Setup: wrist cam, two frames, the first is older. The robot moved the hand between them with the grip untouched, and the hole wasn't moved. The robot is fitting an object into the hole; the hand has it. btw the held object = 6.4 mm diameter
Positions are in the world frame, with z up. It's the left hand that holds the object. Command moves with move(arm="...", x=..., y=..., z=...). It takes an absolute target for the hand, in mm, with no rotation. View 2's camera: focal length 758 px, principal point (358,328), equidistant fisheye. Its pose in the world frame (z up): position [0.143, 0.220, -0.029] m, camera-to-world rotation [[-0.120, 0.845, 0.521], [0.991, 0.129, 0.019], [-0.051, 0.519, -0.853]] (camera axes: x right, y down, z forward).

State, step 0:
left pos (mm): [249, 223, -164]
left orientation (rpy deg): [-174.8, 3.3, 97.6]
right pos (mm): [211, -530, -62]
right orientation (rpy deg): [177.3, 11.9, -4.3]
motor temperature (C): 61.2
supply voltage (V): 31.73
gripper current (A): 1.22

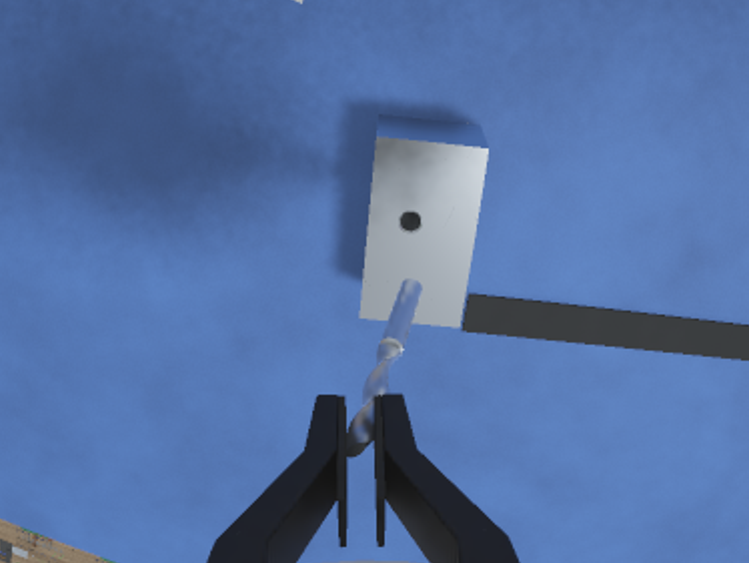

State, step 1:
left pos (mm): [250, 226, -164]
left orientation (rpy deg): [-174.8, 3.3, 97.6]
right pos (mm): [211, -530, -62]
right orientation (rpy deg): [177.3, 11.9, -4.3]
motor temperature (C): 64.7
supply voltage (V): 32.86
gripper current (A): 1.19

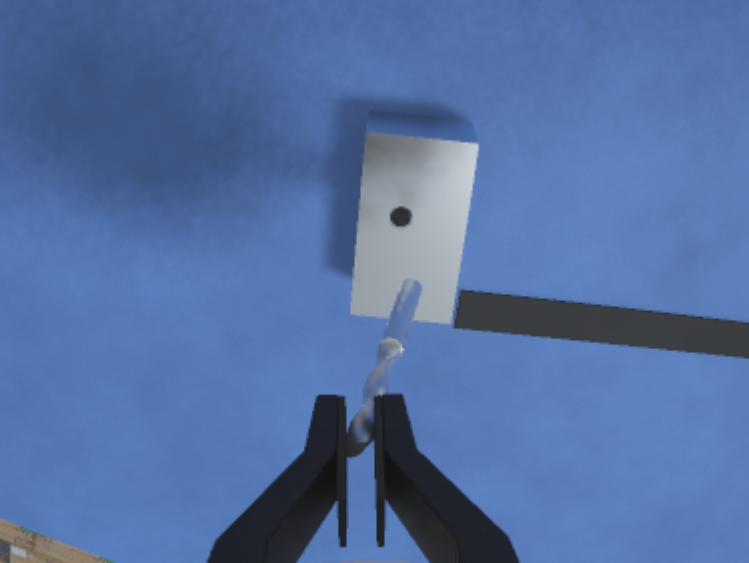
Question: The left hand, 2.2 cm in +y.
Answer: move(arm="left", x=250, y=248, z=-164)
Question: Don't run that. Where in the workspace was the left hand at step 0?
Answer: [249, 223, -164]
